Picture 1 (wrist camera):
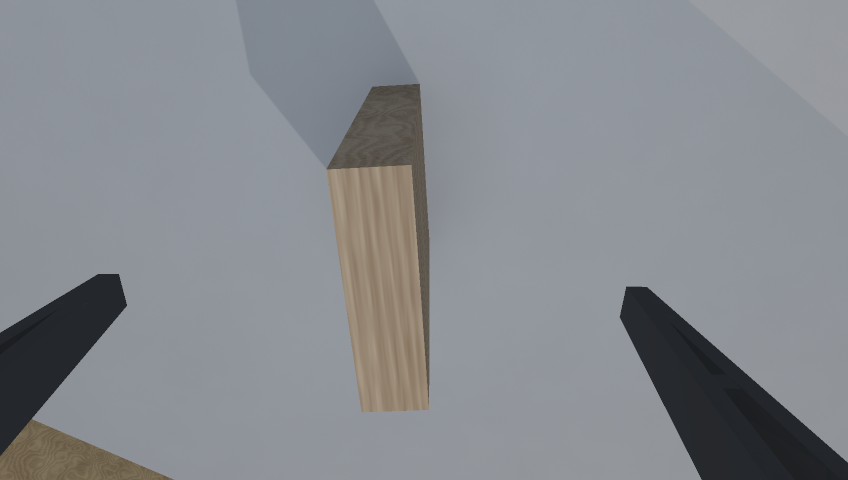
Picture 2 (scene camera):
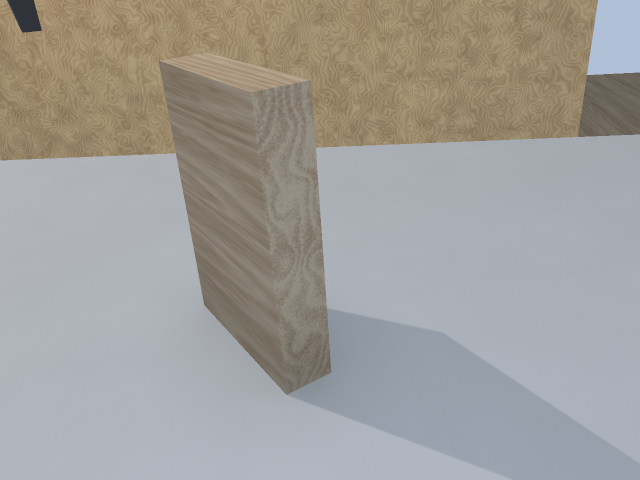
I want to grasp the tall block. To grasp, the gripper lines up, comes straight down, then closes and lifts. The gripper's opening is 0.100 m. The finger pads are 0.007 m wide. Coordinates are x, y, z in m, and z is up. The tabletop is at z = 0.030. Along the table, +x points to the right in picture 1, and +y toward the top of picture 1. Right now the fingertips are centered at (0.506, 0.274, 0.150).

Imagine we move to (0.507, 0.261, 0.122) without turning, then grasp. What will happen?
It's held firmly, and lifts cleanly.
